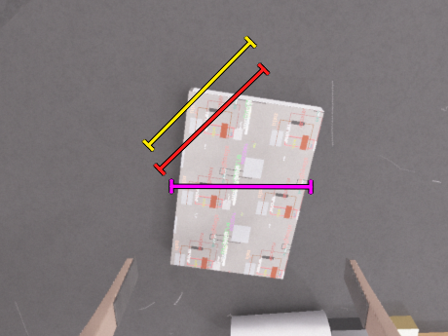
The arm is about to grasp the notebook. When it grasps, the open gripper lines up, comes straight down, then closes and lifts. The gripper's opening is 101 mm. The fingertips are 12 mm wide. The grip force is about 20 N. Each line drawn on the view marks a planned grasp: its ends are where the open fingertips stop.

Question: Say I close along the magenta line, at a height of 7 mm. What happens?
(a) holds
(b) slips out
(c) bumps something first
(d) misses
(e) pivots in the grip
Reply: a
